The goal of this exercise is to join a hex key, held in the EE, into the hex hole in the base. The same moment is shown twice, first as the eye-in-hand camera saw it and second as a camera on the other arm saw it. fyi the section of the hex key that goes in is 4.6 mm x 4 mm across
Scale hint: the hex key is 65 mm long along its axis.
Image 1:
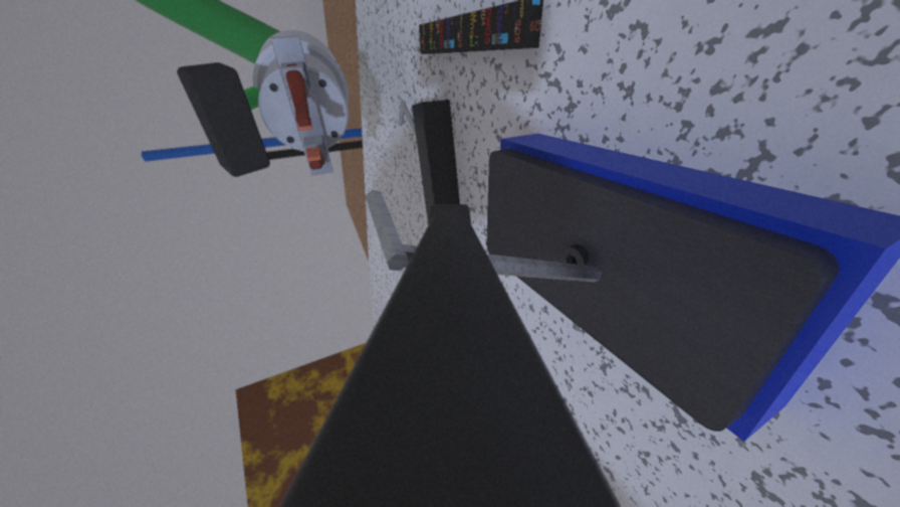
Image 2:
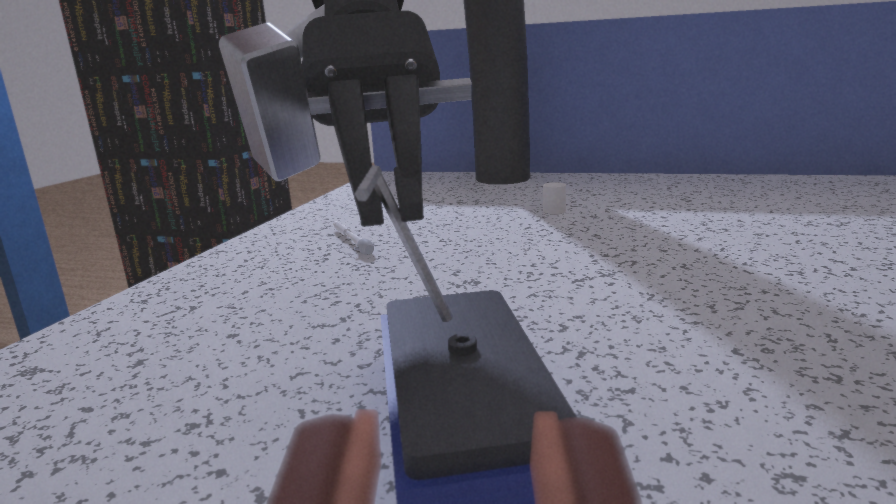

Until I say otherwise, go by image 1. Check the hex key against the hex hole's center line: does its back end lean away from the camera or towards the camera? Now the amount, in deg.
Towards, 14°
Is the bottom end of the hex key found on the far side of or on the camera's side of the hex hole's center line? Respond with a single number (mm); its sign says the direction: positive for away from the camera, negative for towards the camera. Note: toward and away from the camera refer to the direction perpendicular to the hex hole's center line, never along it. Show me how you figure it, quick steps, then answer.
Image 1: leading end at (595,274), hex hole at (570,262)
Image 2: leading end at (448,319), hex hole at (462,339)
Let g be the gap along the axis, d the offset away from image 1's camera, and s the offset downward in image 1
s ≈ 6.0 mm
In image 1 it looks -5.1 mm out along the axis: 0.75 g + 0.66 d - 0.02 s = -5.1
In image 2 it looks 7.9 mm out along the axis: 0.89 g - 0.28 d + 0.36 s = 7.9
Solving: g = 3.0 mm, d = -11.0 mm
Answer: -11.0
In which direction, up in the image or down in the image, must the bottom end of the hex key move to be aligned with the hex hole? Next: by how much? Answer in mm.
Up, 6.0 mm
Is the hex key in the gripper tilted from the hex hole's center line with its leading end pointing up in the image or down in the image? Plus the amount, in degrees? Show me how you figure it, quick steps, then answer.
Leading end at (595,274)
50 mm back along its center line: (451,260)
If it were straight, that would be at (443,332)
The difference has a component of 62.5 px up in the image
At about 4.43 px/mm, that's 62.5 / 4.43 = 14.1 mm
Its back end leans asin(14.1 / 50) = 16° that way, so its leading end points down in the image
Answer: Down, 16°
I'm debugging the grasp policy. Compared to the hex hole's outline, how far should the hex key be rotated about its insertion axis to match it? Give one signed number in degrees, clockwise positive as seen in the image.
-13°
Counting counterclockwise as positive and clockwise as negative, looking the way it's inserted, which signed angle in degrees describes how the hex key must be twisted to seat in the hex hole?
13°
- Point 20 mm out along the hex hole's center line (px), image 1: (522,279)
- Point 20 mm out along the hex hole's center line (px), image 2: (459,288)
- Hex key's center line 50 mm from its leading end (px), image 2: (390,206)
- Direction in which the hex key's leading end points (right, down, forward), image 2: [0.40, 0.84, 0.37]
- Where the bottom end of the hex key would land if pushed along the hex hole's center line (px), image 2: (448,326)
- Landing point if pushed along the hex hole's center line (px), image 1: (602,271)
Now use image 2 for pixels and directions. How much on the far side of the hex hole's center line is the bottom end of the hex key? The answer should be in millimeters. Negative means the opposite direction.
11.5
